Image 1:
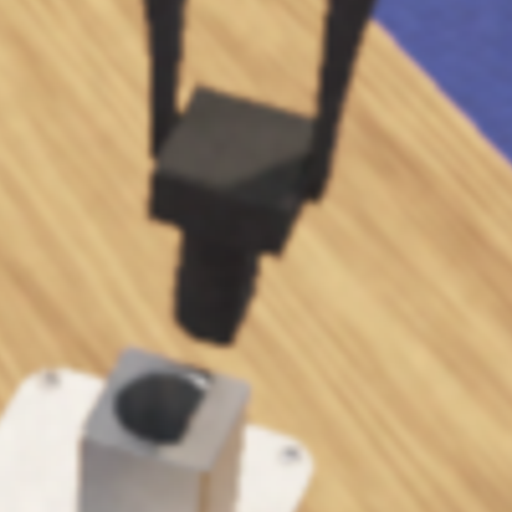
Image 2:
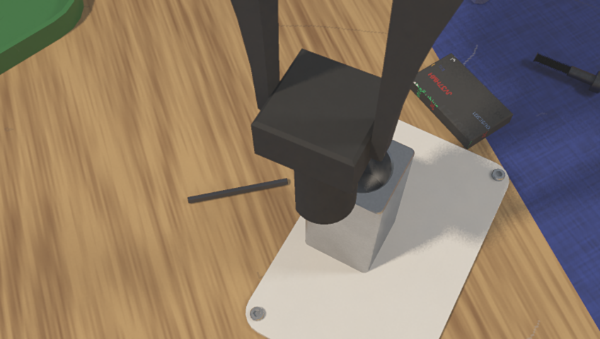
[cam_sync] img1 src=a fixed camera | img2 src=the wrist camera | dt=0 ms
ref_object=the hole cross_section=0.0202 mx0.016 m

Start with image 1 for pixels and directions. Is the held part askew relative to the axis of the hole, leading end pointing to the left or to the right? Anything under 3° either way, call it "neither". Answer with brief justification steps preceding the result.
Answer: Leading end at (218, 312)
30 mm back along its center line: (233, 204)
If it were straight, that would be at (229, 199)
The difference has a component of 4.2 px to the right
At about 5.16 px/mm, that's 4.2 / 5.16 = 0.8 mm
Its top leans asin(0.8 / 30) = 2° that way, so its leading end points to the left
=> neither

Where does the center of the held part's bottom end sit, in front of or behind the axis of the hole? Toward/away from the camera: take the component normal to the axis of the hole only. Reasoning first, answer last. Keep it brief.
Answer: Image 1: leading end at (218, 312), hole at (165, 406)
Image 2: leading end at (324, 195), hole at (361, 164)
Let g be the gap along the axis, d the offset away from image 1's camera, and s the offset to the right in image 1
s ≈ 8.9 mm
In image 1 it looks 19.6 mm out along the axis: 0.71 g + 0.71 d - 0.01 s = 19.6
In image 2 it looks -11.3 mm out along the axis: 0.5 g - 0.87 d + 0.03 s = -11.3
Solving: g = 9.2 mm, d = 18.6 mm
=> Behind

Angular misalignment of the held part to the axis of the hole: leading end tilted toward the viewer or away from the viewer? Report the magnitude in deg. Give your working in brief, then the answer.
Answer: If it were straight, the held part would be seen about 47° from end-on
It's seen about 44° from end-on
Its top leans 47 - 44 = 3° toward the viewer, so its leading end points away from the viewer
=> Away, 3°

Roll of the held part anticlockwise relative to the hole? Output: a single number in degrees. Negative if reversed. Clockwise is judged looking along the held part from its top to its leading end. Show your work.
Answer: Across its leading end, its midline runs from (182, 301) to (255, 322)
Matched to the hole, that would run from (183, 300) to (254, 323)
So it's rolled about 2° anticlockwise
=> 2
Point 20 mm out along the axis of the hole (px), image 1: (171, 333)
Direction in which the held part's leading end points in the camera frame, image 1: [-0.08, 0.74, 0.67]
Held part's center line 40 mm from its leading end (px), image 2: (326, 117)
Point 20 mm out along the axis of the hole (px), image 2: (366, 131)
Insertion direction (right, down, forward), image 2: [0.00, 0.49, 0.87]
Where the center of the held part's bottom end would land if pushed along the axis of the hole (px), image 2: (323, 209)
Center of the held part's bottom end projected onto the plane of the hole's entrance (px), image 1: (215, 345)
